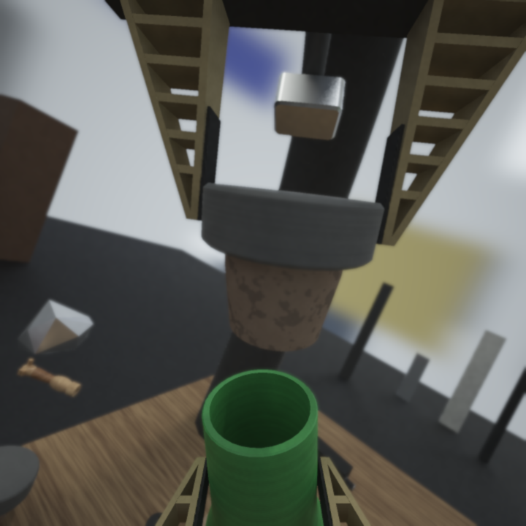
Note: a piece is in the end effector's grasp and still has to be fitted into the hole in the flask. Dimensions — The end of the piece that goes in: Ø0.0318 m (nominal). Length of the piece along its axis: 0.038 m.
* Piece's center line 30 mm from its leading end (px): (288, 223)

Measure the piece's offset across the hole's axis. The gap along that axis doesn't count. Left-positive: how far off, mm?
-5.4 mm

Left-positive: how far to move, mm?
5.4 mm
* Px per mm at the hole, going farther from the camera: 2.2
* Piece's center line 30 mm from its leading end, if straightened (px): (270, 221)
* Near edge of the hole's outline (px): (259, 448)

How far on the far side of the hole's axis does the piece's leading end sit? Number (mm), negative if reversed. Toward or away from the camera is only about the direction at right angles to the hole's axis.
-2.3
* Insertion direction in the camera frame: [0.04, 0.97, 0.23]
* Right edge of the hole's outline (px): (309, 401)
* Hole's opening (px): (259, 403)

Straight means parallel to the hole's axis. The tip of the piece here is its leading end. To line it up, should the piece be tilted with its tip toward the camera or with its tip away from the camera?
Tilt it 3° with its tip toward the camera.

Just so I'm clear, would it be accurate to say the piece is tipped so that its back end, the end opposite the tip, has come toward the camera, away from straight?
Yes

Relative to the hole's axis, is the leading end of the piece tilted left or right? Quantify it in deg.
Left, 9°

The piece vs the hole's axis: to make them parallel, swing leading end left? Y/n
No
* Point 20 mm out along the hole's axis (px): (257, 348)
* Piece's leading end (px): (274, 324)
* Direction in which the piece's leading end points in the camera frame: [-0.11, 0.96, 0.27]
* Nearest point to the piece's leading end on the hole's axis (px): (255, 322)
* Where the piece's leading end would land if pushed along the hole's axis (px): (276, 408)
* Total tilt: 9°
